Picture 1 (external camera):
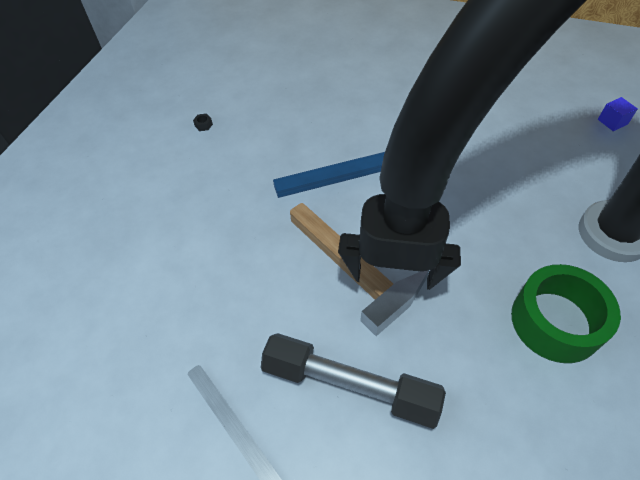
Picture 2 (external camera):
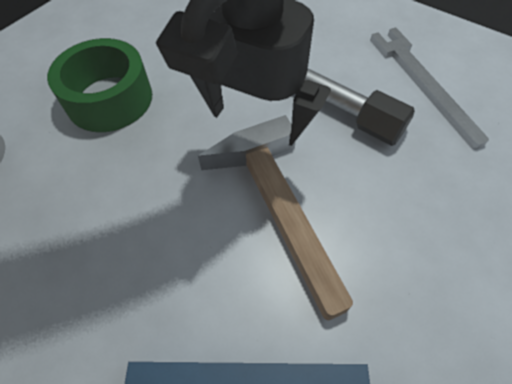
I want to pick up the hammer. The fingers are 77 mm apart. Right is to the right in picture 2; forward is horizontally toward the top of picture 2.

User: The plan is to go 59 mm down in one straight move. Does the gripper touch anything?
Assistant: Yes
